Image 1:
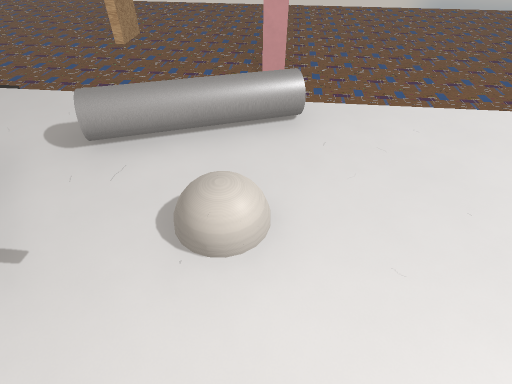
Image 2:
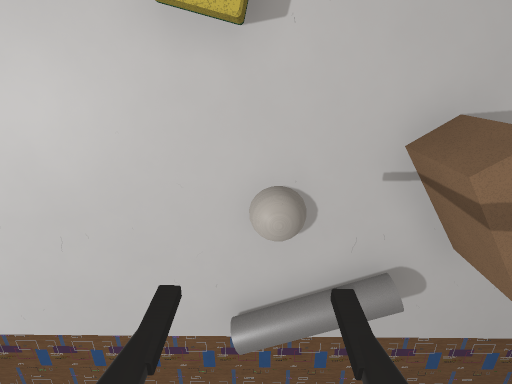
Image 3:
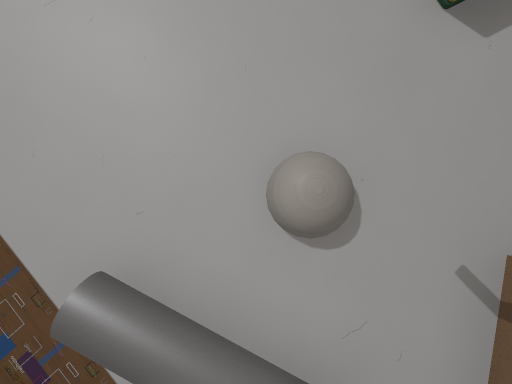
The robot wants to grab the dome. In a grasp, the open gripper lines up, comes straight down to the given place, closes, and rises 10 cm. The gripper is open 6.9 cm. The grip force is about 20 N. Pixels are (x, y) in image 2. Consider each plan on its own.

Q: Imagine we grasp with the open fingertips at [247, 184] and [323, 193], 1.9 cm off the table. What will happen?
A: The fingers miss it, and close on air.

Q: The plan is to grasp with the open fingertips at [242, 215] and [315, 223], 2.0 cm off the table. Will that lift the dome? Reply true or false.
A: false

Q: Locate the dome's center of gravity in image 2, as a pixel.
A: [278, 217]

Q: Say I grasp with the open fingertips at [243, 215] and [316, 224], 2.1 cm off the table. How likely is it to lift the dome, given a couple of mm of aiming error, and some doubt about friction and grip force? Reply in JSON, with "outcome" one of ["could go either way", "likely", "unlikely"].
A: {"outcome": "unlikely"}

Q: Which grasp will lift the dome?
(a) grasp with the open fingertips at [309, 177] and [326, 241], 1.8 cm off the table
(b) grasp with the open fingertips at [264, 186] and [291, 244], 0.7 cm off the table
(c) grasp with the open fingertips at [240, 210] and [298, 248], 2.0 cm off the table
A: (b)
